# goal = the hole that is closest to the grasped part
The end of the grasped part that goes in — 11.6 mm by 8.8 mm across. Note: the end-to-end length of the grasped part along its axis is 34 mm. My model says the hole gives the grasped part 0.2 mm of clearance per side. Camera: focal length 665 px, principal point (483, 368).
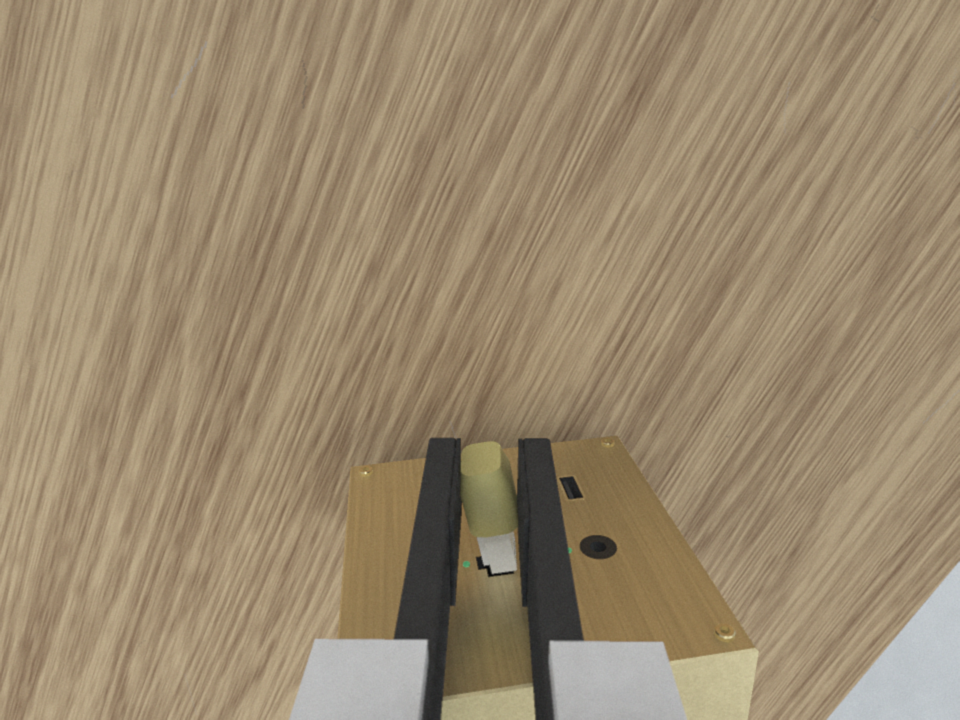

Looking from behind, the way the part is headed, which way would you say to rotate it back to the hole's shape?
Counterclockwise.

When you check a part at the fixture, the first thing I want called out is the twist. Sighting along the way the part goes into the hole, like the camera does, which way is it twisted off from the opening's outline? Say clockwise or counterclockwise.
clockwise

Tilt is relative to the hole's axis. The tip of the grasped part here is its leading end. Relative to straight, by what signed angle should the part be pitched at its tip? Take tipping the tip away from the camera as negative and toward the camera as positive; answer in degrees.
+4°

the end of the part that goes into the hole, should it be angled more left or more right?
left

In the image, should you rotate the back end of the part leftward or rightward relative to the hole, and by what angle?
Rightward, 8°

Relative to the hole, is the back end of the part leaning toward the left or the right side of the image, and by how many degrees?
Toward the left side, 8 degrees

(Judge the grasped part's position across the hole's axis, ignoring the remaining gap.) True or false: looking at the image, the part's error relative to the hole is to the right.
True
